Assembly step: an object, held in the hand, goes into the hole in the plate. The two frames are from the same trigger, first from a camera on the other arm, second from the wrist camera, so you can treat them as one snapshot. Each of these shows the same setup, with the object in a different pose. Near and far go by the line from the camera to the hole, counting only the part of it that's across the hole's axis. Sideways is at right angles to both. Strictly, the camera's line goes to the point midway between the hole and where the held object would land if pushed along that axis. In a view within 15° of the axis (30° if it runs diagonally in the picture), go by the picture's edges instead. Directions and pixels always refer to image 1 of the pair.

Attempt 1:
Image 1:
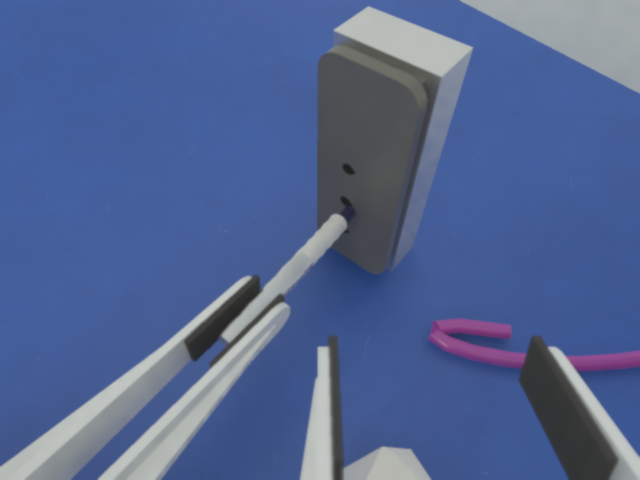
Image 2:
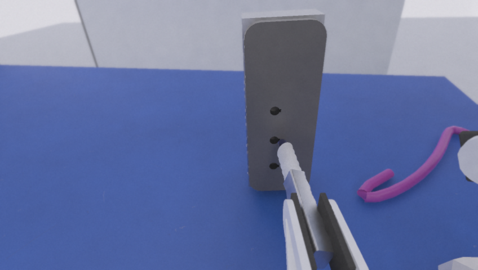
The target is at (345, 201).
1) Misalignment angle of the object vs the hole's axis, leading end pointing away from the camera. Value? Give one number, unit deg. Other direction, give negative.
1
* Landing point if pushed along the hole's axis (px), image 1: (353, 206)

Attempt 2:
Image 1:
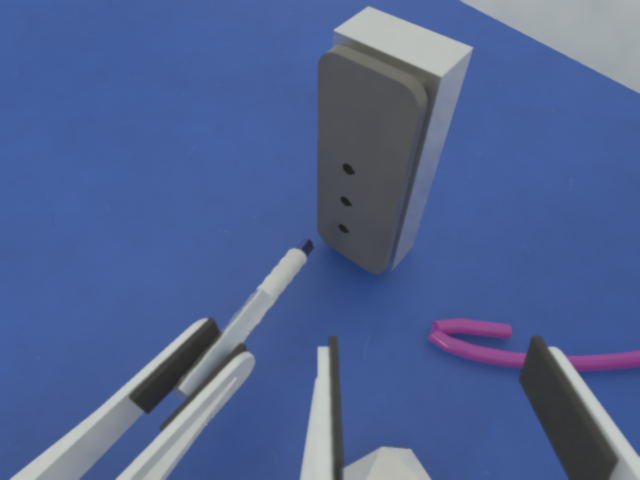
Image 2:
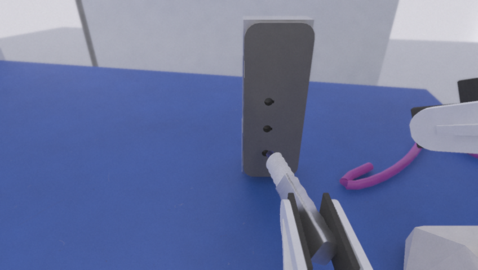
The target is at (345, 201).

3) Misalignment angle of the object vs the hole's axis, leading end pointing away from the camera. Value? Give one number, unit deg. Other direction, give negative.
9
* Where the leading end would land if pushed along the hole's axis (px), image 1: (344, 206)

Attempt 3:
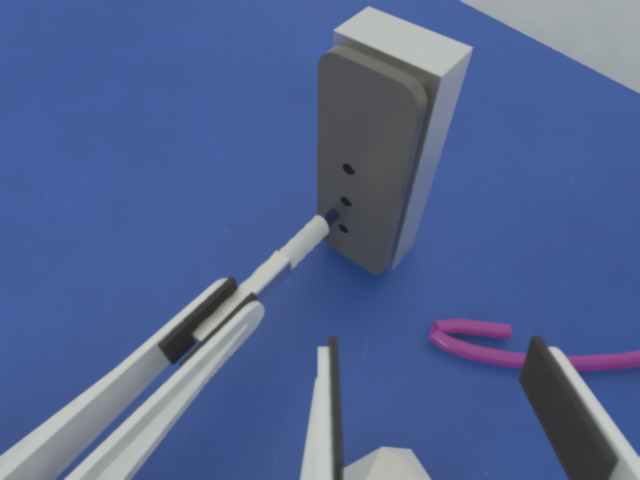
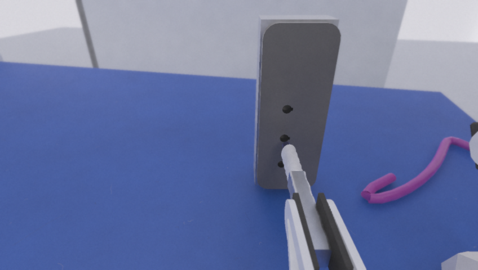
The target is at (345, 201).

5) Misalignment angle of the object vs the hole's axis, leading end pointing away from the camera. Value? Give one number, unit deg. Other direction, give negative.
0
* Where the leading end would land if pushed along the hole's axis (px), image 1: (345, 201)

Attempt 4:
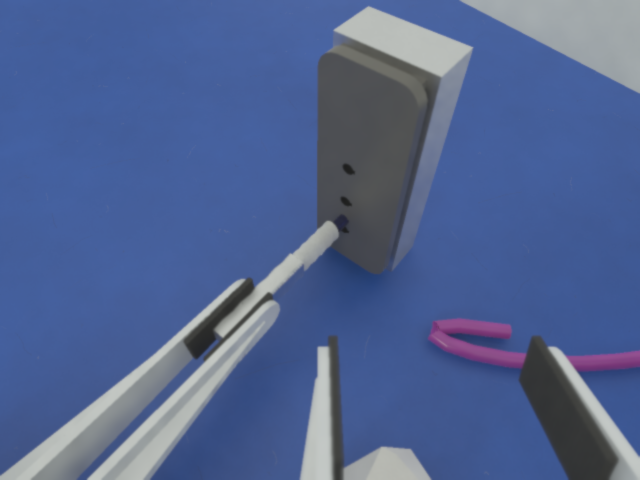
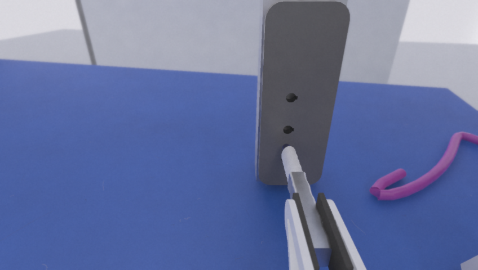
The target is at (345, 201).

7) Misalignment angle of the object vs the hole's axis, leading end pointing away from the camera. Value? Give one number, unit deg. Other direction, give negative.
1

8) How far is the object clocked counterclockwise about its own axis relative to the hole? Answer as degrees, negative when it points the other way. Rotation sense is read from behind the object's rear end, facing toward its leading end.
0
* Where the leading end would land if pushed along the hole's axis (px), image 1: (344, 217)

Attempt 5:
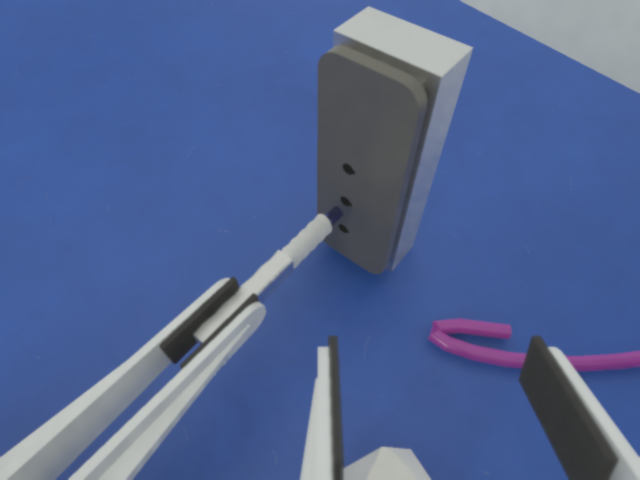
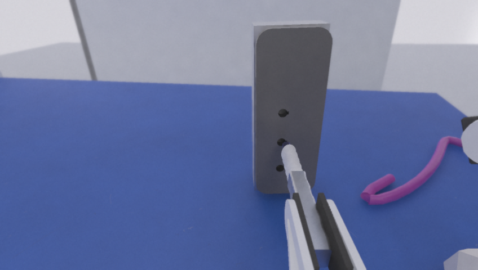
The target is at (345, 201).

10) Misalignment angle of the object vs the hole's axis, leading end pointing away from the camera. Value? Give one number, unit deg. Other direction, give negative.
-2
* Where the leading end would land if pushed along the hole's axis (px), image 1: (348, 199)
